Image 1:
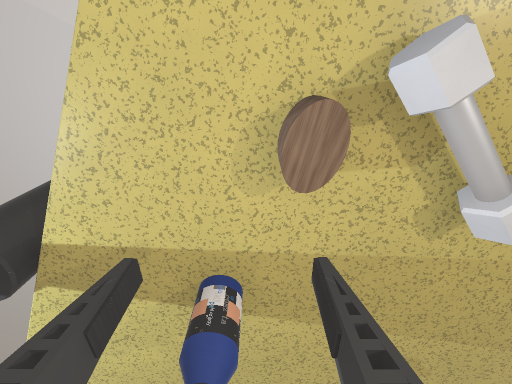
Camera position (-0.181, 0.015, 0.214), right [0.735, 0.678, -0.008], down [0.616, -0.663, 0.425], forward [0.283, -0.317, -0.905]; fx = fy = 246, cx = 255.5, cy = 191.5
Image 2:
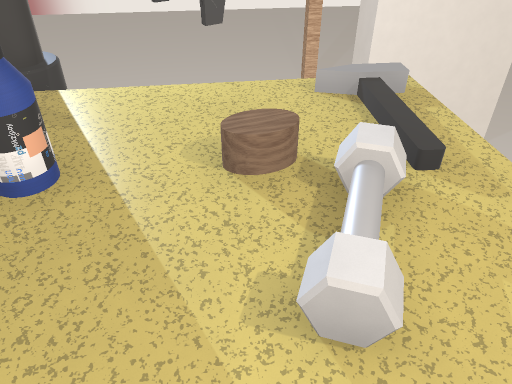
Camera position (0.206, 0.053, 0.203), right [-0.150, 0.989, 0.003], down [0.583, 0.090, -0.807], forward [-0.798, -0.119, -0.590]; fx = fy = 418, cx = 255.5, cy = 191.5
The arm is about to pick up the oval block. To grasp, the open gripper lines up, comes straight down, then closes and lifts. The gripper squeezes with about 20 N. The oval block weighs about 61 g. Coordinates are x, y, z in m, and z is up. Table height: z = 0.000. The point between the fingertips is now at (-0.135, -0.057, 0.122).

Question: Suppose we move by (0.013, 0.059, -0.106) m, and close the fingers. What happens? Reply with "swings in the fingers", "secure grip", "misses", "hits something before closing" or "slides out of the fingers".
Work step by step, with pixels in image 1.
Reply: Open fingertips: (249, 145) and (351, 144)
Their height above the table: 0.016 m
Way in: clear.
The fingers overlap it by 0.023 m from their tips.
Width at the pads: 0.047 m
Once gripped, the pads press on it head-on.
Weight: about 61 g
Center of mass: (309, 143), 0.002 m horizontally from the middle of where it's gripped
The pads can hold that.
Answer: secure grip

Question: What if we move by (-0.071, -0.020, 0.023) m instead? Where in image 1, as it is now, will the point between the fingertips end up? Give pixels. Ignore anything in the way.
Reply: (21, 241)

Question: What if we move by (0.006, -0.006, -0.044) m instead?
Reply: (234, 231)

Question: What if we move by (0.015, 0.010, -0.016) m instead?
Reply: (262, 251)

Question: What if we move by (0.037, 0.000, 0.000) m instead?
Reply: (280, 306)
